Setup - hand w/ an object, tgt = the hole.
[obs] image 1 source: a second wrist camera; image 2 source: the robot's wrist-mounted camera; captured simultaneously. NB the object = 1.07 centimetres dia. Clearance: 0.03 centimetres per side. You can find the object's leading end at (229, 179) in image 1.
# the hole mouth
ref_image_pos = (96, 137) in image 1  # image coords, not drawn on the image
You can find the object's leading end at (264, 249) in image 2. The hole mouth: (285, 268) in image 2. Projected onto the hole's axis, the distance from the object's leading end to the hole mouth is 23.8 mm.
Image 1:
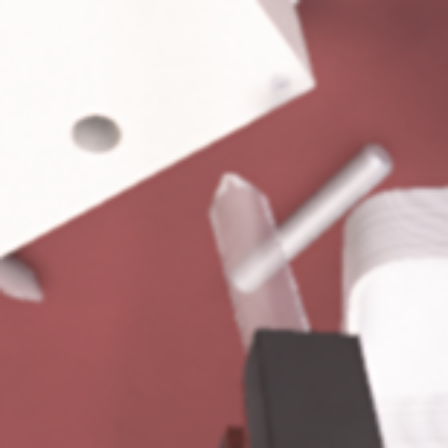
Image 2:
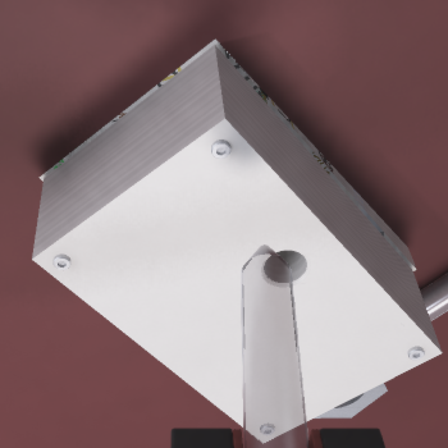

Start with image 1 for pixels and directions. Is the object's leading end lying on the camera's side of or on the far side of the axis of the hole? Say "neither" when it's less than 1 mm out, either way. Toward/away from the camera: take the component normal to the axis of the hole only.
camera's side
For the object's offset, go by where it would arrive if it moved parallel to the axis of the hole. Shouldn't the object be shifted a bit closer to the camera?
No
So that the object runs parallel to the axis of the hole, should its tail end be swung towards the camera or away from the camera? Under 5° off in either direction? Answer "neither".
neither
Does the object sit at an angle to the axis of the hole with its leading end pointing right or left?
left
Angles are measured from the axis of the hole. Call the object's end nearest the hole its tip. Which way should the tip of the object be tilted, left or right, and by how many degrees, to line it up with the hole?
Right, 5.9 degrees
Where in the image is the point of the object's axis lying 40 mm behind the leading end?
(272, 322)
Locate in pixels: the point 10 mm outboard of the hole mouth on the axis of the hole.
(94, 165)
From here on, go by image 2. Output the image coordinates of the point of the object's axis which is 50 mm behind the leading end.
(274, 411)
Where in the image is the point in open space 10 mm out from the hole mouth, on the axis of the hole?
(290, 294)
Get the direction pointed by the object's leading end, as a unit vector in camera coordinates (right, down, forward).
[0.08, -0.60, 0.80]
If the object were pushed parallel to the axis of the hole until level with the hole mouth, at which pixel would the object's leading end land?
(253, 186)
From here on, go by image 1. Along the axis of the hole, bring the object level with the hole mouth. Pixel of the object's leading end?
(221, 108)
